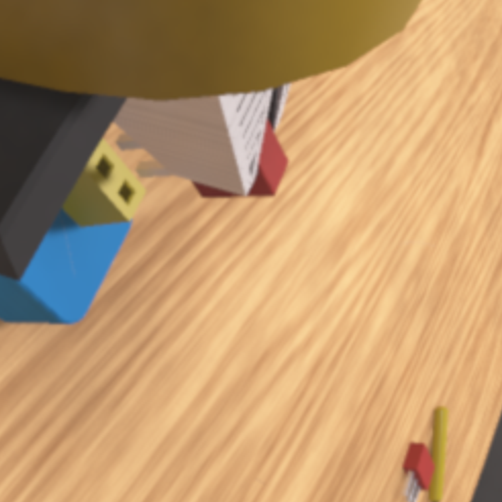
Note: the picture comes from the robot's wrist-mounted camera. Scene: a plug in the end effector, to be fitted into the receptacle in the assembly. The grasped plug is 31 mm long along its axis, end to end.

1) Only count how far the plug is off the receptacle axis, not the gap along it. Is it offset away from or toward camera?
Toward

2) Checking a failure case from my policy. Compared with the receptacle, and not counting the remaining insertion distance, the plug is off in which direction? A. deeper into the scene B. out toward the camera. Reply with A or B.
B

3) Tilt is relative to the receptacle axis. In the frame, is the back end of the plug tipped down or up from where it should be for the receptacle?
down

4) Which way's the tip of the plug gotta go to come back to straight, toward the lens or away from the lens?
Away

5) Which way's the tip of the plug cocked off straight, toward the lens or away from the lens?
Toward

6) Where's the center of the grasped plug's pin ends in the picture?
(120, 142)

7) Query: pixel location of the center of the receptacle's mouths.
(104, 166)

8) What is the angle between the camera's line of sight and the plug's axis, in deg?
50°

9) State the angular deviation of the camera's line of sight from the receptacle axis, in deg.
45°

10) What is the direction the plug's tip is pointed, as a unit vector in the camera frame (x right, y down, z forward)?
[-0.85, -0.08, 0.53]

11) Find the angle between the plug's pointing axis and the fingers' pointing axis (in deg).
64°

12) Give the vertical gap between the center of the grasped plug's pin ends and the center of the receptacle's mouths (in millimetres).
7 mm

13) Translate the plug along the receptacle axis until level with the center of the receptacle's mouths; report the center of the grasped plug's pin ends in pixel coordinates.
(97, 147)

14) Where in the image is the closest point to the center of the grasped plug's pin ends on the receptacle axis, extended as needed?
(128, 162)
